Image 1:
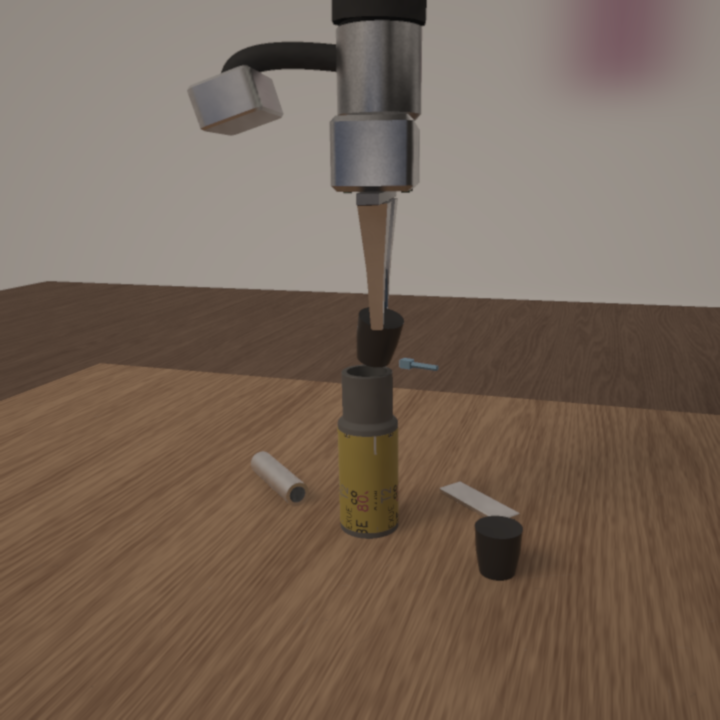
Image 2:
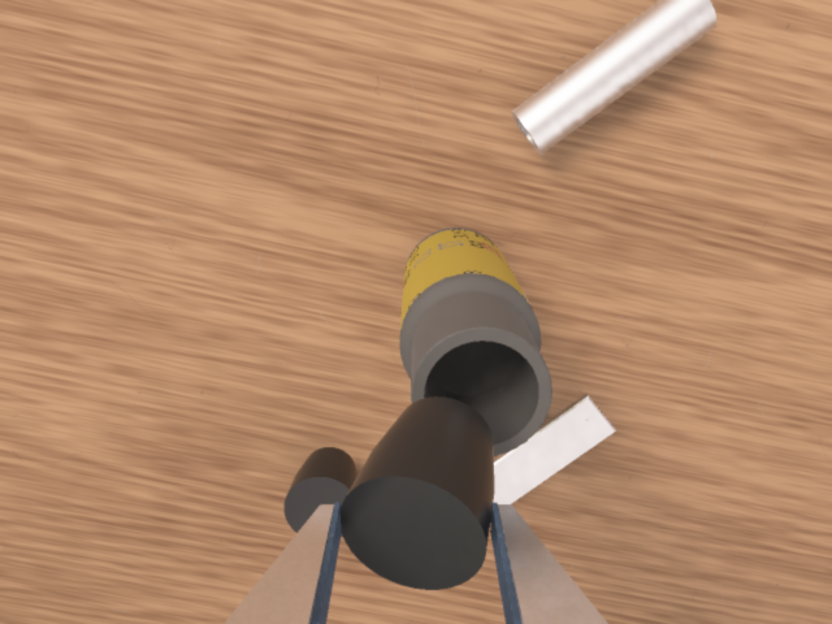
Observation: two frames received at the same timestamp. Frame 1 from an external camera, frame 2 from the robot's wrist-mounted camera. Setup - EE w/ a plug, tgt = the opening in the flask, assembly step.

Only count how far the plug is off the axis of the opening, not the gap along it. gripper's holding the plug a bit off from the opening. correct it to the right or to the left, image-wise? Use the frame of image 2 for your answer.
to the right
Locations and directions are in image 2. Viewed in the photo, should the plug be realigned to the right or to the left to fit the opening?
Right
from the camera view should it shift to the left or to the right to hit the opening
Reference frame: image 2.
to the right
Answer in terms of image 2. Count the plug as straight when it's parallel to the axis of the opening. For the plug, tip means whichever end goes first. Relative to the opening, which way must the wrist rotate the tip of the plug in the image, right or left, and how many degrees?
Left, 16 degrees
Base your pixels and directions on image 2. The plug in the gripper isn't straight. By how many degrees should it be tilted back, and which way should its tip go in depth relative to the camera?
9°, tip away from the camera
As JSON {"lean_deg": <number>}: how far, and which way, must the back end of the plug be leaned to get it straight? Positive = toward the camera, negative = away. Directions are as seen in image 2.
{"lean_deg": 9}
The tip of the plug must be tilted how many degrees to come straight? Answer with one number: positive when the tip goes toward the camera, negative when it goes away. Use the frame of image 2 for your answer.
-9°
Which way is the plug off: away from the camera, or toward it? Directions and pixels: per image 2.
away
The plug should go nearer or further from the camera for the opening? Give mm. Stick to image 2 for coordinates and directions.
Nearer, 3.8 mm.
